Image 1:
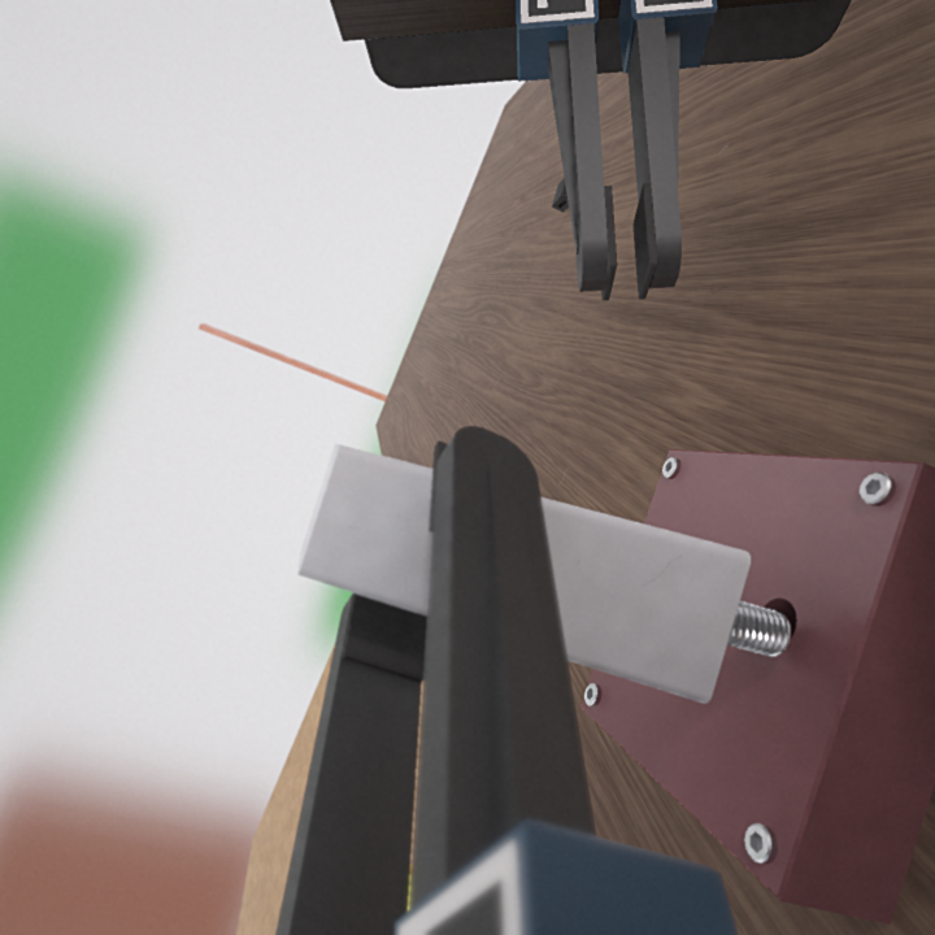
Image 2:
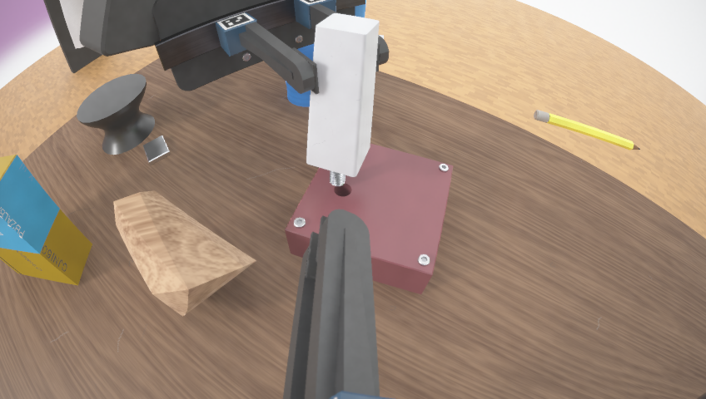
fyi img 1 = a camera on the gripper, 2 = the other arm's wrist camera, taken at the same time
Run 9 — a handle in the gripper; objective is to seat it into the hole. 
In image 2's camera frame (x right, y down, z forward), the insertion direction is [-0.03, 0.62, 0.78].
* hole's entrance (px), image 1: (776, 622)
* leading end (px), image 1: (774, 634)
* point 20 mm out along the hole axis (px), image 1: (688, 590)
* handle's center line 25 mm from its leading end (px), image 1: (653, 599)
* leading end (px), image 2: (337, 181)
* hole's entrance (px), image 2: (342, 189)
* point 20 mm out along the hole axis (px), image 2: (343, 162)
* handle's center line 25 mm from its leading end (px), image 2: (339, 143)
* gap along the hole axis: 3.1 mm
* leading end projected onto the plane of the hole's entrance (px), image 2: (337, 185)
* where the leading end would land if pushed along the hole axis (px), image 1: (788, 639)

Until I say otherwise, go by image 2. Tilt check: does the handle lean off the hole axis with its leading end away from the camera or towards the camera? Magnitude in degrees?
2° towards

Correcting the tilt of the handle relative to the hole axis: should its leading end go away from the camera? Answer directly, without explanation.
yes

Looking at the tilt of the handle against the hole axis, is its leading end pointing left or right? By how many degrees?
3° left

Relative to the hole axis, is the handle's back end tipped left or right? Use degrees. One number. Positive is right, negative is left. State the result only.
3

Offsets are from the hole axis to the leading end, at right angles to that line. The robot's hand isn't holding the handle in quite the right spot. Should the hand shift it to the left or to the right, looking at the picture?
It should shift it to the right.

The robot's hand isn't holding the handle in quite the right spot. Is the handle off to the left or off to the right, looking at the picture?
It's off to the left.

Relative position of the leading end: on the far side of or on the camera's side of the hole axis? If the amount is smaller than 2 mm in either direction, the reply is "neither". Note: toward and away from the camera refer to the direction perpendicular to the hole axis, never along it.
far side

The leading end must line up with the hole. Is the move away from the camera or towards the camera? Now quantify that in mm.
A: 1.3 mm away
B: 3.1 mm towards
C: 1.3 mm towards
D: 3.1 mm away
B
